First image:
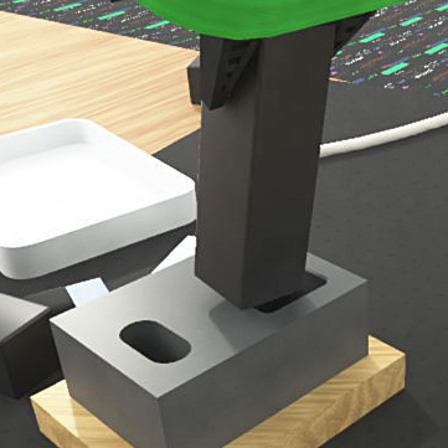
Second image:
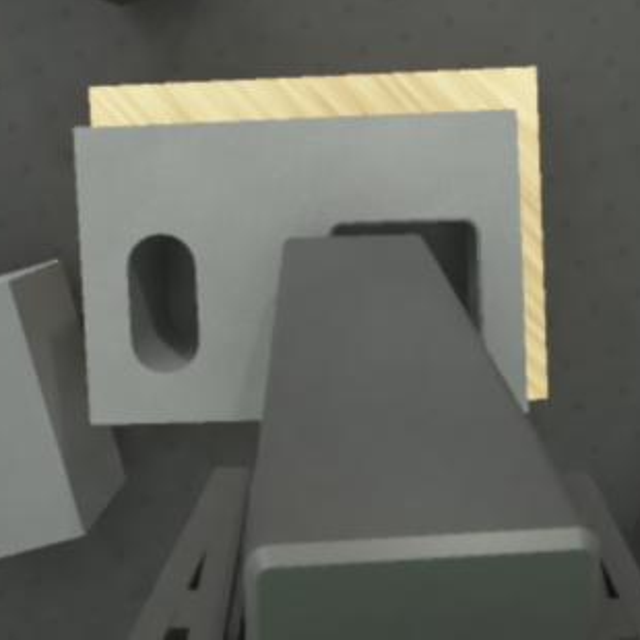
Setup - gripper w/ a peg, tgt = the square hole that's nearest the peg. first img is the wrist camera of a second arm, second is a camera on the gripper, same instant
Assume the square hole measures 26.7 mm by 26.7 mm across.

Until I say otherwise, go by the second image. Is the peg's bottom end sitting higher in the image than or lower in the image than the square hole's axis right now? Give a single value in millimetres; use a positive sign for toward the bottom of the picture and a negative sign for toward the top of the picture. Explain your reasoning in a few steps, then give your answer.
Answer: Tip at (354, 302), square hole at (405, 295)
Gap along the axis ≈ 3.6 mm
Pushed straight in, it lands at (355, 298)
Its miss has a component of 2.8 px toward the bottom of the picture
Scale that way ≈ 5.39 px/mm
Offset = 2.8 / 5.39 = 0.5 mm
=> 0.5
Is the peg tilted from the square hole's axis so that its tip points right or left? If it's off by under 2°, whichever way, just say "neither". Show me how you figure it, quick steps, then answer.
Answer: Tip at (354, 302)
50 mm back along its center line: (381, 456)
If it were straight, that would be at (326, 413)
The difference has a component of 54.1 px right
At about 8.84 px/mm, that's 54.1 / 8.84 = 6.1 mm
Its back end leans asin(6.1 / 50) = 7° that way, so its tip points left
=> left
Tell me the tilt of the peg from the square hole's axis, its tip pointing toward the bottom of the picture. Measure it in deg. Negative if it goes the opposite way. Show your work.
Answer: Tip at (354, 302)
50 mm back along its center line: (381, 456)
If it were straight, that would be at (326, 413)
The difference has a component of 44.3 px toward the bottom of the picture
At about 8.72 px/mm, that's 44.3 / 8.72 = 5.1 mm
Its back end leans asin(5.1 / 50) = 6° that way, so its tip points toward the top of the picture
=> -6
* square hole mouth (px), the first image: (271, 281)
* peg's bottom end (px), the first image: (248, 283)
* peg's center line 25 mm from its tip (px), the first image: (254, 211)
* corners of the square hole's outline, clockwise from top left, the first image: (212, 283), (274, 253), (330, 280), (267, 313)
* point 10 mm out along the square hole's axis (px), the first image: (269, 254)
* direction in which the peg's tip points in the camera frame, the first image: [-0.14, 0.82, 0.55]
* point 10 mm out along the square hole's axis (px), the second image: (406, 309)
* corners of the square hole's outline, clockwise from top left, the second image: (330, 226), (476, 220), (481, 365), (336, 369)
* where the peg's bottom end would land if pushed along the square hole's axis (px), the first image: (249, 293)
